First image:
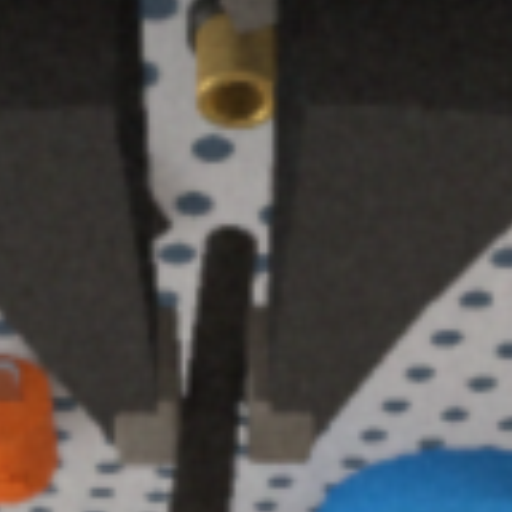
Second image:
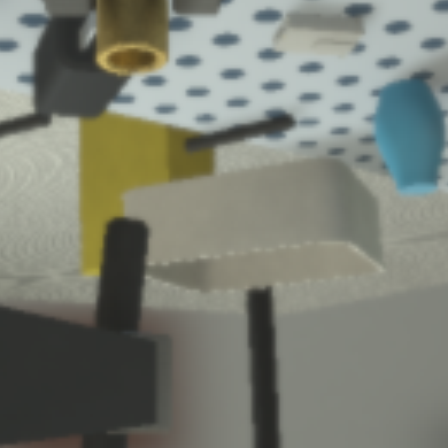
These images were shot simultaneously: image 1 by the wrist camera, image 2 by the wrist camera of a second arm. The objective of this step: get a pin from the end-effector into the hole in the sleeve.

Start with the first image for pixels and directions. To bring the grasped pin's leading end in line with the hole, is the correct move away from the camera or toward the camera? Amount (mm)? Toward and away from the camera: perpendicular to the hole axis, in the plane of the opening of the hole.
0 mm
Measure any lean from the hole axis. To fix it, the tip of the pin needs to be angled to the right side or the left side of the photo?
It needs to be angled to the left side.
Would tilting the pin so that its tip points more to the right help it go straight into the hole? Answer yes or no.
no
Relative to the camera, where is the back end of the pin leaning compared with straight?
Toward the camera
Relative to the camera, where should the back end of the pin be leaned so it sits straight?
Away from the camera
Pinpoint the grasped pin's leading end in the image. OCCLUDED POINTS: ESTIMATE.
[231, 239]
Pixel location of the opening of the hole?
[238, 103]
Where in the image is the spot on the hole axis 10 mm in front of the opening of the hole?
[239, 146]
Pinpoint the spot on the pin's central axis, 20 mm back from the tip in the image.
[219, 345]
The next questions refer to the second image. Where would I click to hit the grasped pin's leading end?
[128, 220]
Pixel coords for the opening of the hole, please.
[132, 60]
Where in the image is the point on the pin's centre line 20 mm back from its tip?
[115, 339]
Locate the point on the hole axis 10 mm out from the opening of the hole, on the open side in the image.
[132, 112]
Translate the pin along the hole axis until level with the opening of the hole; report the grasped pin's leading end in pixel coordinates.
[128, 63]
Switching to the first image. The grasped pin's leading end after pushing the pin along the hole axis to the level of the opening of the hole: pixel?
[228, 102]
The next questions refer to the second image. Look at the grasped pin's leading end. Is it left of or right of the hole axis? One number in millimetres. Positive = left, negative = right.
1
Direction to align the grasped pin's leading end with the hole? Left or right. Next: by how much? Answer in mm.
1 mm right
